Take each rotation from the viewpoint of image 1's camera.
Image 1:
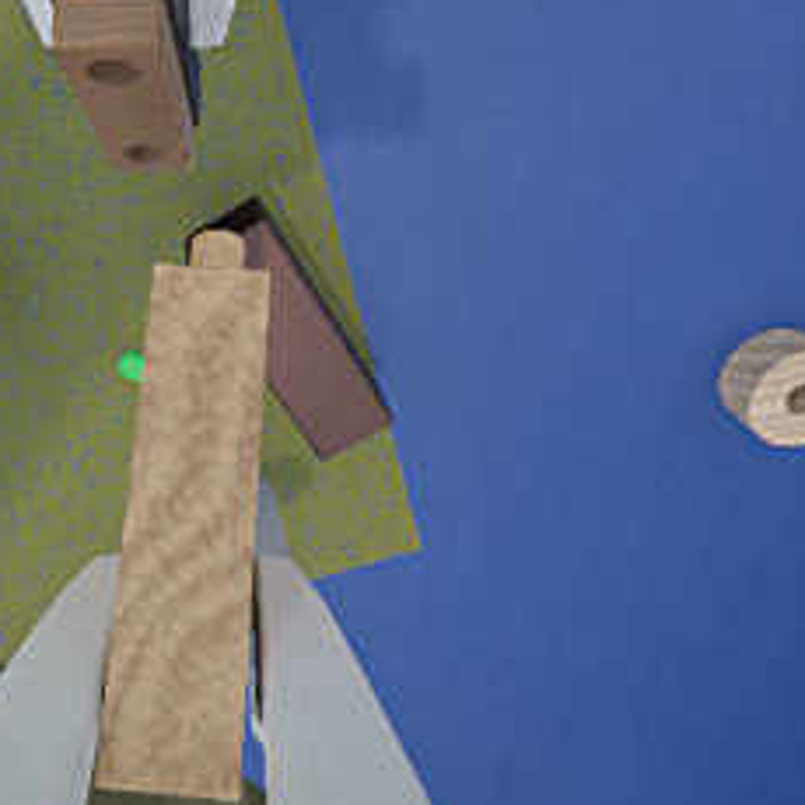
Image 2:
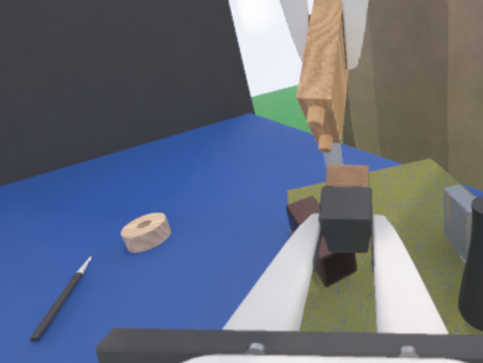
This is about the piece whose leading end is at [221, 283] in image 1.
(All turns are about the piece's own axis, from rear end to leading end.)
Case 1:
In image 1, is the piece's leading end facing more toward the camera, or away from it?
Away

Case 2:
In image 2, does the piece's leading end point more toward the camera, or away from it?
Toward
